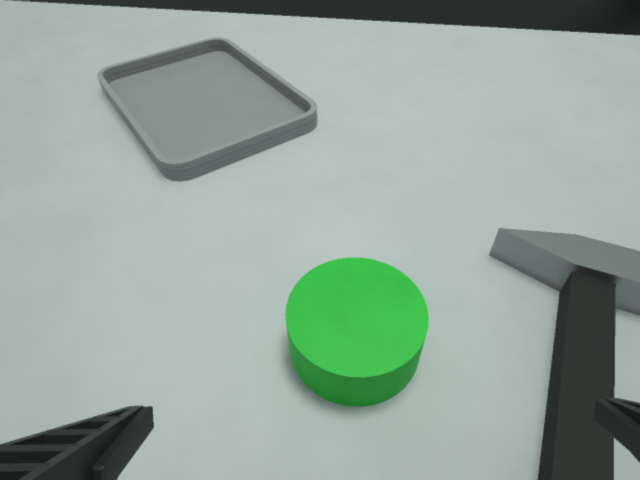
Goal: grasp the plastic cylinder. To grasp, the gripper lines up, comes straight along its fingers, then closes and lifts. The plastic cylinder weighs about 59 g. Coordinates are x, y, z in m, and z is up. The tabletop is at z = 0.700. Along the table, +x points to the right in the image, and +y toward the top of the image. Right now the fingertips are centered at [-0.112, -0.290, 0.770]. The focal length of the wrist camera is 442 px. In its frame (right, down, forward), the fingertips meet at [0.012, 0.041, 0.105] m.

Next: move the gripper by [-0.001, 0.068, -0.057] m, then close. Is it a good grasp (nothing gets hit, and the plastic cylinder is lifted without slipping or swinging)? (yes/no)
yes

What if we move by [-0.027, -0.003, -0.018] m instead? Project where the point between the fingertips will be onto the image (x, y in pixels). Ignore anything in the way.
[266, 453]

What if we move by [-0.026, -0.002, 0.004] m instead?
[259, 414]

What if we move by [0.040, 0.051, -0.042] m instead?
[458, 323]

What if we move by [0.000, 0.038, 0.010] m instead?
[363, 265]
